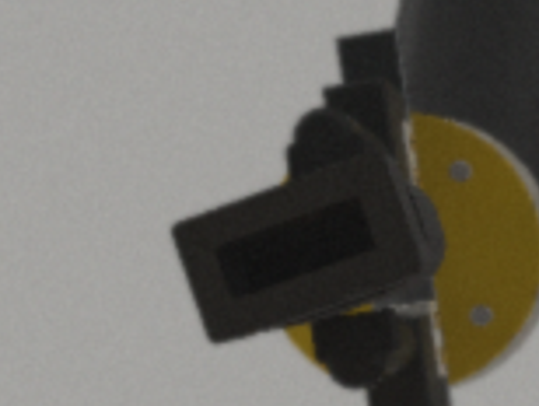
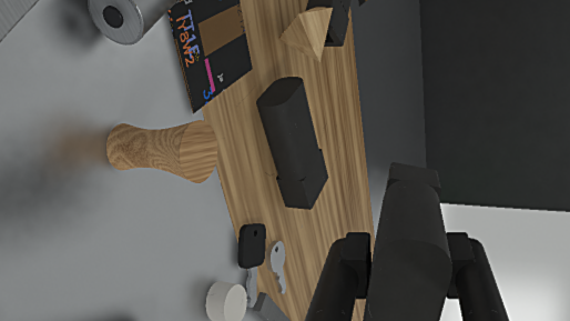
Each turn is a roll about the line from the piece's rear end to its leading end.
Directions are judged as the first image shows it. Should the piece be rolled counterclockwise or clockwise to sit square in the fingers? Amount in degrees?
Clockwise, 11.2 degrees
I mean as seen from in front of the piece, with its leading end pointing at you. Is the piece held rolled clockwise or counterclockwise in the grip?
Counterclockwise
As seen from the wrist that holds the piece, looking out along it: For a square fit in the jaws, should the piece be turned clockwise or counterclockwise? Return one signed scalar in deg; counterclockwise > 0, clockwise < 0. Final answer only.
11.2
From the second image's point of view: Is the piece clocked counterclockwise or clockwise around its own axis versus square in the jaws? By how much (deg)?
Clockwise, 11.2 degrees
